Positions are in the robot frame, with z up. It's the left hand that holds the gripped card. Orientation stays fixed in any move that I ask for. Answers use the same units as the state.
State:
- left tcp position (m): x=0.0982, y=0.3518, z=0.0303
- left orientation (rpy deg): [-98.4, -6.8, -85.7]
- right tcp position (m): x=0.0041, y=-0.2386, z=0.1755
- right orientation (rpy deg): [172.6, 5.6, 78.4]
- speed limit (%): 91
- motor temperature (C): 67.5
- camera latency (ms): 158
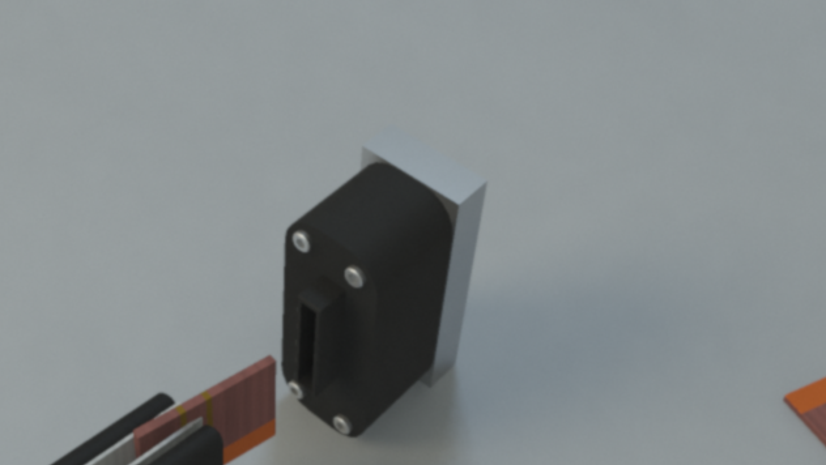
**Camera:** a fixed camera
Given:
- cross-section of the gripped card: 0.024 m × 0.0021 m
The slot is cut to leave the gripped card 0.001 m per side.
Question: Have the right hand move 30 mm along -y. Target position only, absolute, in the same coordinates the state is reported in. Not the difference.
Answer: x=0.0041, y=-0.2686, z=0.1755
